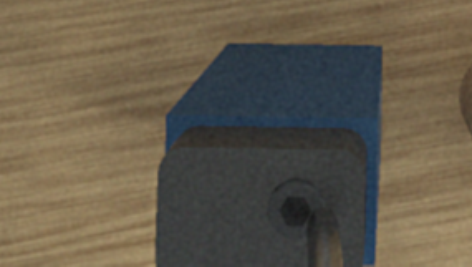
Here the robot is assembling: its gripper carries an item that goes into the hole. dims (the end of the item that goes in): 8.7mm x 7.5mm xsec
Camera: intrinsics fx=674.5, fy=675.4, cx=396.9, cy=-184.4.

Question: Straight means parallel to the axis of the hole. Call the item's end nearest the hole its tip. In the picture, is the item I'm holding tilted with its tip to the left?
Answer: Yes
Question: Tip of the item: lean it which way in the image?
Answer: Right
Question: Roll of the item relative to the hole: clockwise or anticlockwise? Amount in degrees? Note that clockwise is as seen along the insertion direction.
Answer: 1° anticlockwise
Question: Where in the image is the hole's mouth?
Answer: [295, 211]
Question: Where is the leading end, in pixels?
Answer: [322, 220]
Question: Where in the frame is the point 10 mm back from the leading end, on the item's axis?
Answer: [323, 241]
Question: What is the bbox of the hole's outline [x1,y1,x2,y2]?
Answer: [279, 196, 311, 226]
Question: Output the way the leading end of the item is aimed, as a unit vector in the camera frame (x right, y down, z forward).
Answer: [-0.15, 0.05, 0.99]
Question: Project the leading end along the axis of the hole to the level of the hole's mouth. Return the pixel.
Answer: [323, 215]
